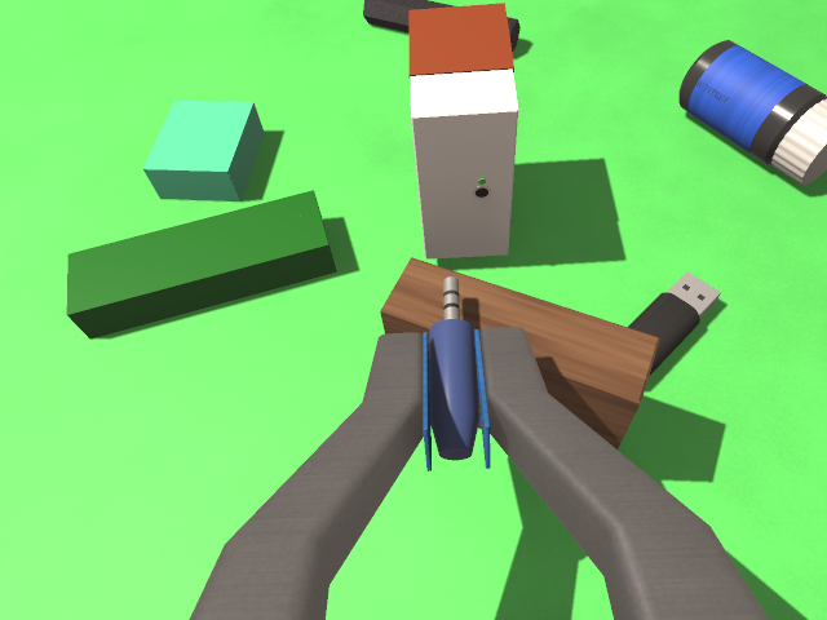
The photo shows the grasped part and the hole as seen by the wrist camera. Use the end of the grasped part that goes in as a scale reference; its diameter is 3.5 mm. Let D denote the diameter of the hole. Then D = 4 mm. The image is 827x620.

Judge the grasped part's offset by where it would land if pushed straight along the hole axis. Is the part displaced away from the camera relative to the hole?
No

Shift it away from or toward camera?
Away

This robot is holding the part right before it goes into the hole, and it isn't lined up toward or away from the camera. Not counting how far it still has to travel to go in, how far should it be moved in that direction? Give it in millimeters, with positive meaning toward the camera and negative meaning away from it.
-19.0 mm

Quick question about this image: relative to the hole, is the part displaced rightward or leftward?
It's displaced leftward.

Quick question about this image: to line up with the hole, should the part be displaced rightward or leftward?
It should be displaced rightward.
